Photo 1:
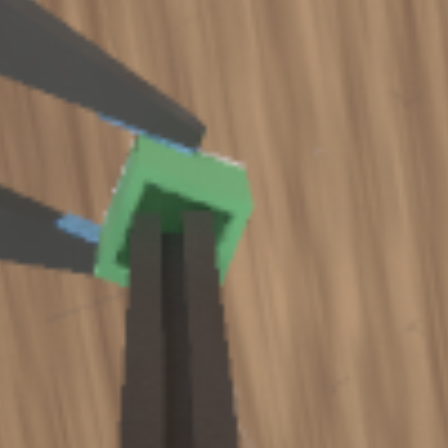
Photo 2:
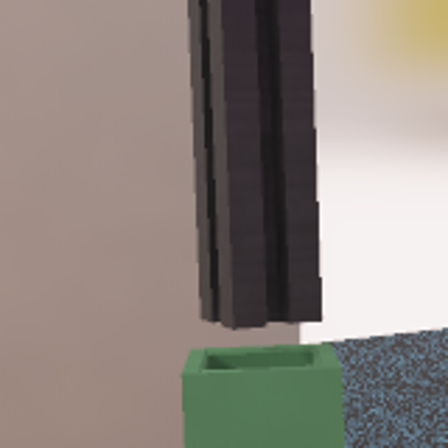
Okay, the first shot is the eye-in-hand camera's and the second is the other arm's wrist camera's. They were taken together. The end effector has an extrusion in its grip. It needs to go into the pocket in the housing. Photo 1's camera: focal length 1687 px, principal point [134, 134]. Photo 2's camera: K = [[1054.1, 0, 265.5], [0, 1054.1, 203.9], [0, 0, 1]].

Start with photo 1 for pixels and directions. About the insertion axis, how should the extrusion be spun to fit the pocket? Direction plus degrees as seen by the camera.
CW 23°
